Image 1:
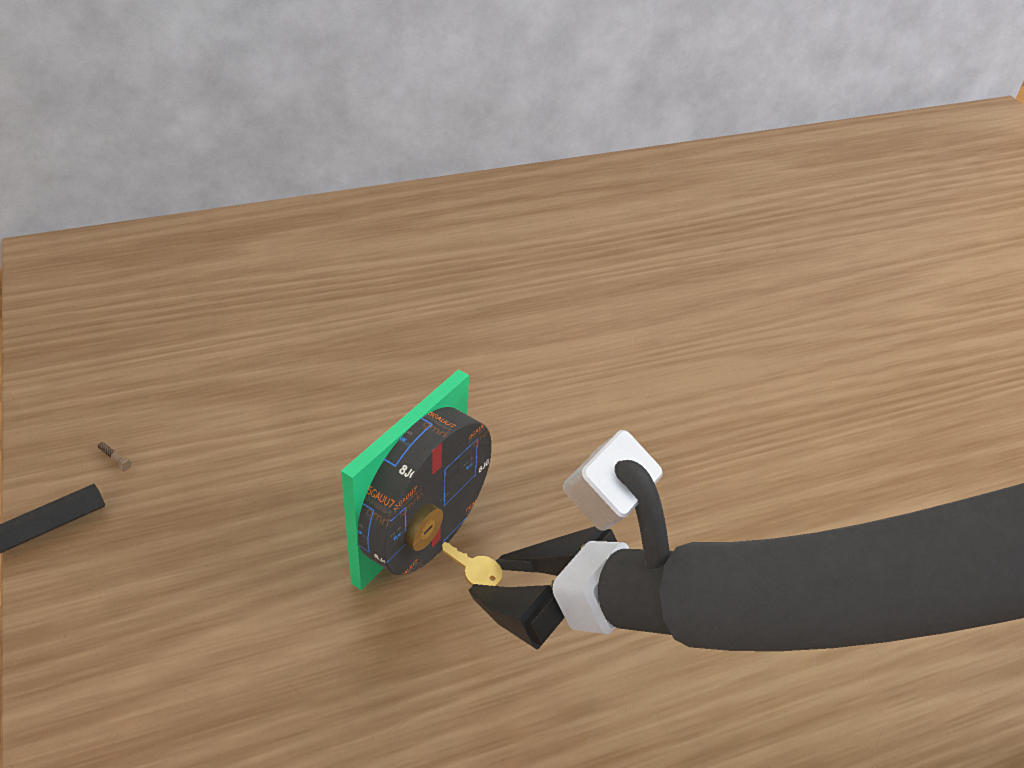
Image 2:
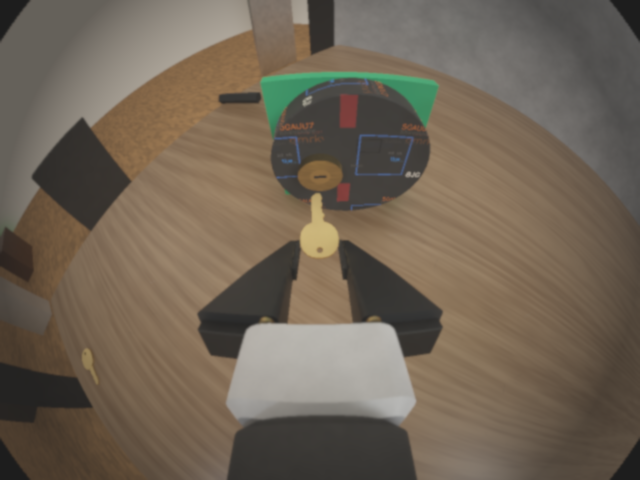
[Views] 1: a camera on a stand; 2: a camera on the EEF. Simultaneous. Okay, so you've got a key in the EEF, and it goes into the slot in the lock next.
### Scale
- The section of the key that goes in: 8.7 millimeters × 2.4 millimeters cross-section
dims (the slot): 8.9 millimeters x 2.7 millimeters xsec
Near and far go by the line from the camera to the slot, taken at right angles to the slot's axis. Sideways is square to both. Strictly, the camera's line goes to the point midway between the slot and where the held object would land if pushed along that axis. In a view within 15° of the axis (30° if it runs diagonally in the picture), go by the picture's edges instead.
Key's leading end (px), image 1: (443, 544)
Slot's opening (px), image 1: (428, 529)
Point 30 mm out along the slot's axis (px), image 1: (463, 552)
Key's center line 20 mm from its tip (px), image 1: (467, 561)
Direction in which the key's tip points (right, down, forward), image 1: [-0.80, -0.53, 0.27]
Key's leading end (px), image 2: (317, 194)
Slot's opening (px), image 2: (320, 176)
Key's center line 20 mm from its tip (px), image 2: (318, 220)
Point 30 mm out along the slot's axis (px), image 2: (321, 210)
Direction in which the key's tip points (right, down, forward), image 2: [-0.04, -0.94, 0.33]
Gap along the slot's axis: 14.6 mm
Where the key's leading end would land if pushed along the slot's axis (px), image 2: (317, 178)
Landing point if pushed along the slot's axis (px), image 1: (426, 533)
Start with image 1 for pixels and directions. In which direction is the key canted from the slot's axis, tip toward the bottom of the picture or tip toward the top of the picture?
Up
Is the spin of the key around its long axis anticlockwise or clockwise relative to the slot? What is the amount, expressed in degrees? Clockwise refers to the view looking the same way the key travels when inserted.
Clockwise, 2°
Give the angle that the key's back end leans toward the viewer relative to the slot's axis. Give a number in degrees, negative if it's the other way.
-8
